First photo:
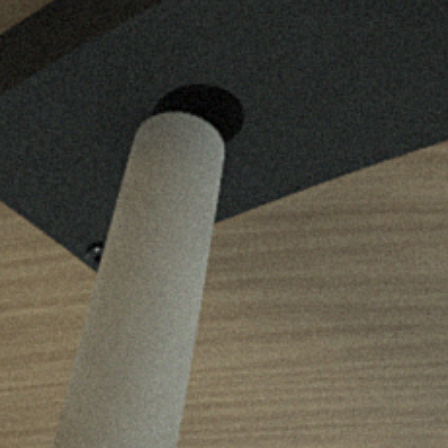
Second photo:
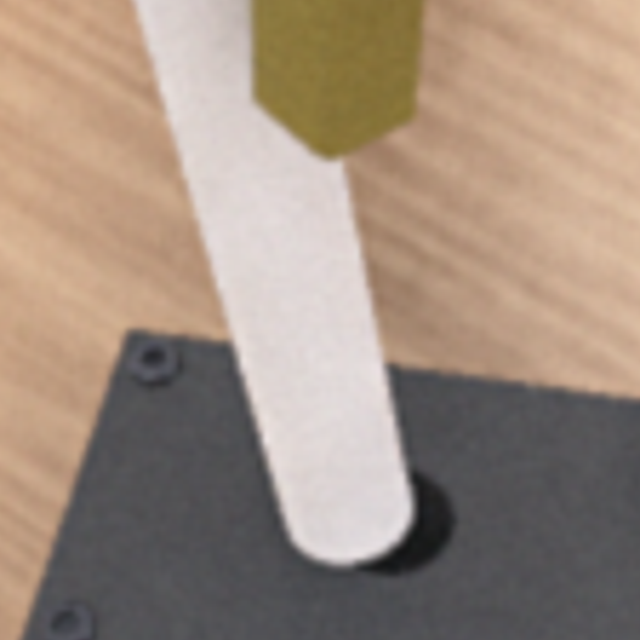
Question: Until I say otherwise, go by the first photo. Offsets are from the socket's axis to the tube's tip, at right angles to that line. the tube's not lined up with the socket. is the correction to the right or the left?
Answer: to the right
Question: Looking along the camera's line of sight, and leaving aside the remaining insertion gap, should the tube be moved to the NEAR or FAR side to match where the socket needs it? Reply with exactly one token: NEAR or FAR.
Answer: NEAR
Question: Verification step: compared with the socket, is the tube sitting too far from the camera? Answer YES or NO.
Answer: YES
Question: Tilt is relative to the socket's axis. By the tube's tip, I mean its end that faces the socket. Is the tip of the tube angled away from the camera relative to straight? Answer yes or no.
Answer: yes
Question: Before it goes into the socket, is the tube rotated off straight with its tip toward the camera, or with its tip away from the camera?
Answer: It's rotated with its tip away from the camera.
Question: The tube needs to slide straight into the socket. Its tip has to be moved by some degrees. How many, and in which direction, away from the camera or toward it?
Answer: 7 degrees, toward the camera.
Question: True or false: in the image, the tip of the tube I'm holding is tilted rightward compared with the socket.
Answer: True
